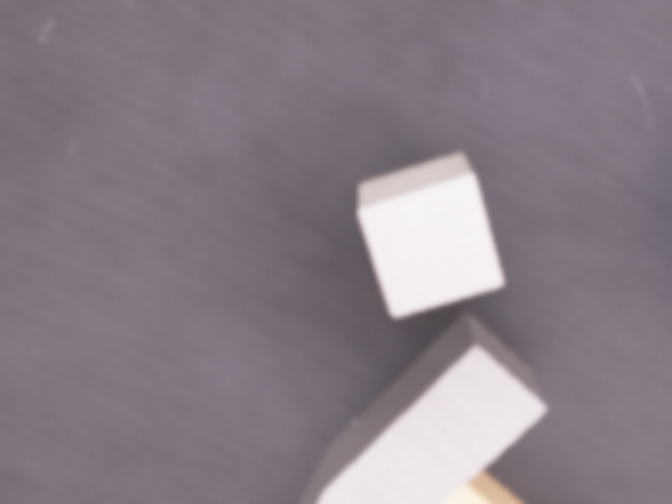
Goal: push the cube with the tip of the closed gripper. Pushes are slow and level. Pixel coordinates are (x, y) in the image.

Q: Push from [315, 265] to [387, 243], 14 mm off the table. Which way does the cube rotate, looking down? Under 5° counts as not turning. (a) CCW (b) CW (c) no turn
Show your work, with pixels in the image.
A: In the image, it goes mostly right.
The center of mass is at [428, 232].
The push's line passes through the center of mass.
Pushing right, through the center of mass, slides it with almost no turn.
Answer: c
